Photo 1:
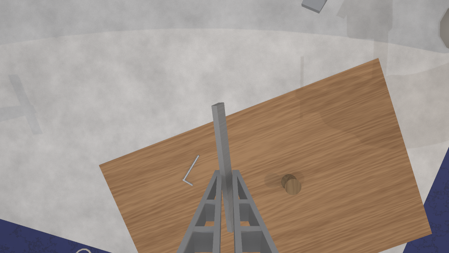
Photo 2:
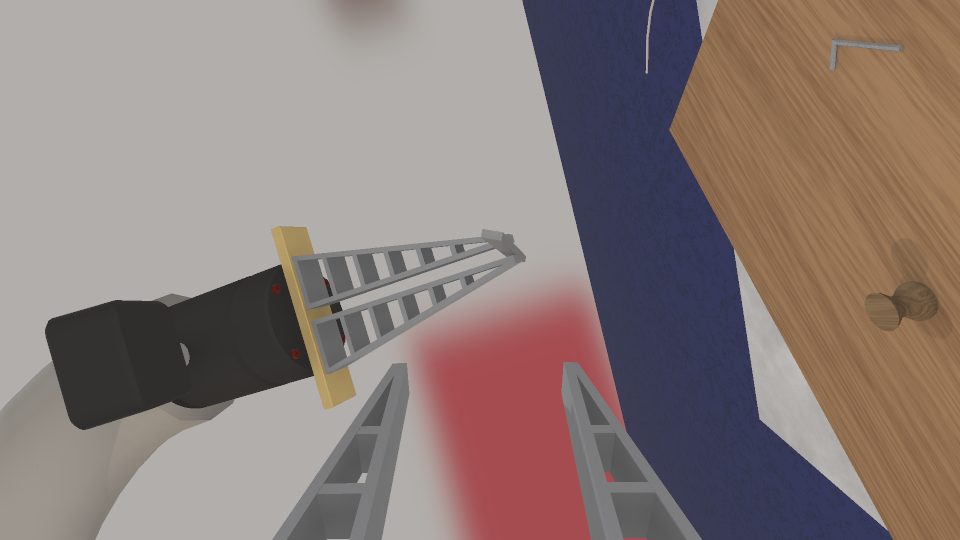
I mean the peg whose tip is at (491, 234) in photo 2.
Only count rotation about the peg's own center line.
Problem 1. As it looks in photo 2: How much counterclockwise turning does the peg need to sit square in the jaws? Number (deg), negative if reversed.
28
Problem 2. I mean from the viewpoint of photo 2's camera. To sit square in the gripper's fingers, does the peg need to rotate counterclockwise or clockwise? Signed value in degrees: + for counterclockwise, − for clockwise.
28
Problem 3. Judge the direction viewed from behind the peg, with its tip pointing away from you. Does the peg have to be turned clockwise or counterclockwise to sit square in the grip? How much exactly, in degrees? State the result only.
clockwise, 28°
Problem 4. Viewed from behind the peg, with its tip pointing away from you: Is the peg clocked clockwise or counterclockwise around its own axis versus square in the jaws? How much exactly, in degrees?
counterclockwise, 28°
